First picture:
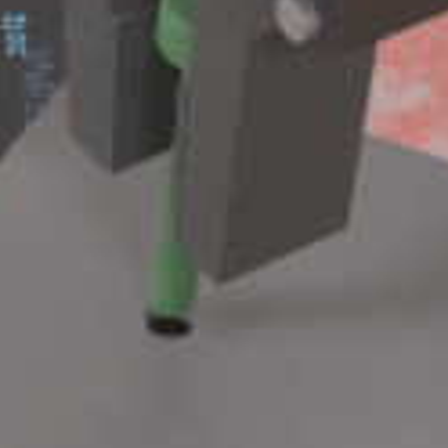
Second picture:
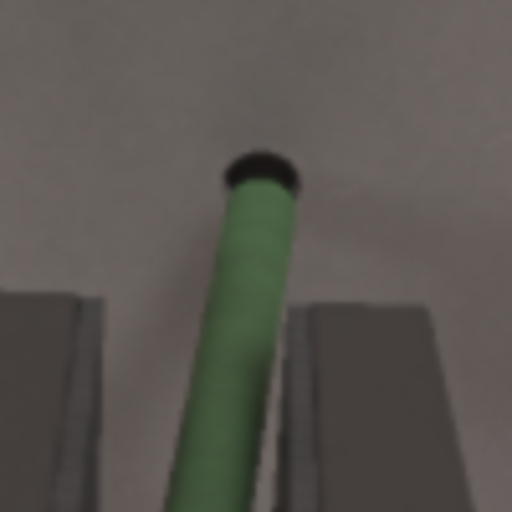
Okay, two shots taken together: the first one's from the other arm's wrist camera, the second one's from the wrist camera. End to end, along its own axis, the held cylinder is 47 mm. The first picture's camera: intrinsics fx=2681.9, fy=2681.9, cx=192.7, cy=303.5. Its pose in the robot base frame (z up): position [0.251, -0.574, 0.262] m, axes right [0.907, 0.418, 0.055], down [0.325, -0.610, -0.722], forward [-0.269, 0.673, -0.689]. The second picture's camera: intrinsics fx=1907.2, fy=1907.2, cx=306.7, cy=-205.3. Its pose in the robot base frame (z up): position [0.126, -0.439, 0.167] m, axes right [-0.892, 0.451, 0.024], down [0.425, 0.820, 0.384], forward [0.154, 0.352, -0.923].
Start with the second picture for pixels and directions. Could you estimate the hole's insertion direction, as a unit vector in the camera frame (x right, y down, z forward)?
[-0.02, -0.38, 0.92]
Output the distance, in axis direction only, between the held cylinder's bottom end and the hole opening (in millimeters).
3.4
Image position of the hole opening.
(261, 185)
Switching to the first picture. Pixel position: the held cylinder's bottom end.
(172, 299)
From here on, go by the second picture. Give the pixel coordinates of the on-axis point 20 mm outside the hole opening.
(261, 356)
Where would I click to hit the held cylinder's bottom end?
(261, 211)
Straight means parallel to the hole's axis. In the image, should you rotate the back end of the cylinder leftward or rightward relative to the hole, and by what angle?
Rightward, 6°
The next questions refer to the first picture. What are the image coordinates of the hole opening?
(170, 320)
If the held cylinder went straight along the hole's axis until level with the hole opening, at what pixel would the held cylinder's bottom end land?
(170, 320)
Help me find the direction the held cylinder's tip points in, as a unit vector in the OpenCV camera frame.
[-0.11, 0.66, 0.75]
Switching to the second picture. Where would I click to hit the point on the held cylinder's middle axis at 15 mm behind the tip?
(238, 338)
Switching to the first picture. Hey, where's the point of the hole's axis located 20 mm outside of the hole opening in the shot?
(179, 192)
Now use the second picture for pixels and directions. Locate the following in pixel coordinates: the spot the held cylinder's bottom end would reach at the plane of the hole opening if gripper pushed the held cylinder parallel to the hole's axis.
(261, 185)
